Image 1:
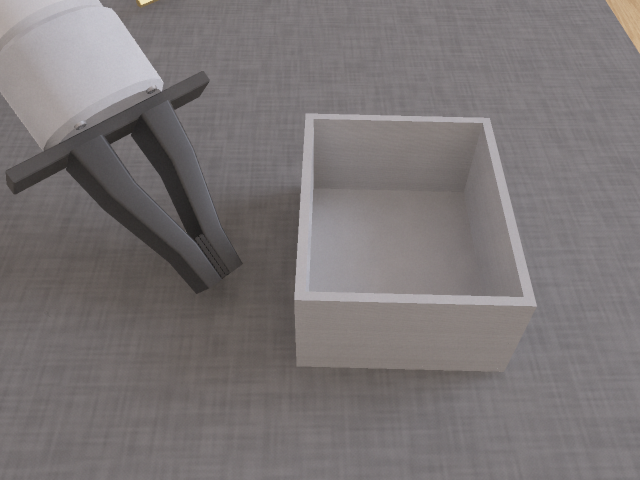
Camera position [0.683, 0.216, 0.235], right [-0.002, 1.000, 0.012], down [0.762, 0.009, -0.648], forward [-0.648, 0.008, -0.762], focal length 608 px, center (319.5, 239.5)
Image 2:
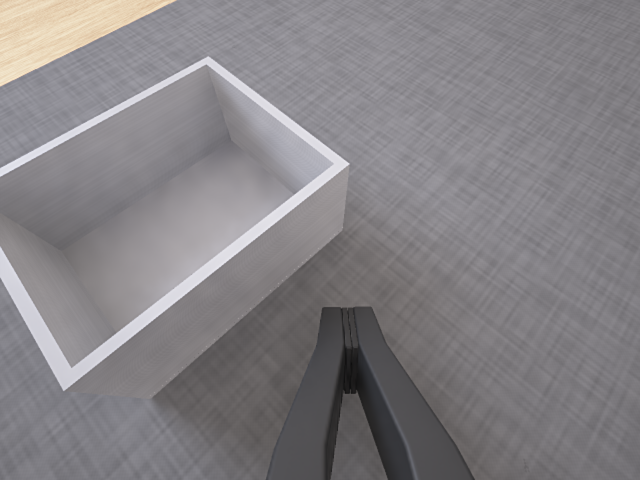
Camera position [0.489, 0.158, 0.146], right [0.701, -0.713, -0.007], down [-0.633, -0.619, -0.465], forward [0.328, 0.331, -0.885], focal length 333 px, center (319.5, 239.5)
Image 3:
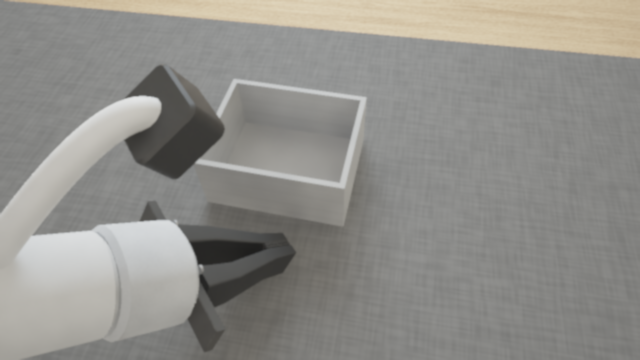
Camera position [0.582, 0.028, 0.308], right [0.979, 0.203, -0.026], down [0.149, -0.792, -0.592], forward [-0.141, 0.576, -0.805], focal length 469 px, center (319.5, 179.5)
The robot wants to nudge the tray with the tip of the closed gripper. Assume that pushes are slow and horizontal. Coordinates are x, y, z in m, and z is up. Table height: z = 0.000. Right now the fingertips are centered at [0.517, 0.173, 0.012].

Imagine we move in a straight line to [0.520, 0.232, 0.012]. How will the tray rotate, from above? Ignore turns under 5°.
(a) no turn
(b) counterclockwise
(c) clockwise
b
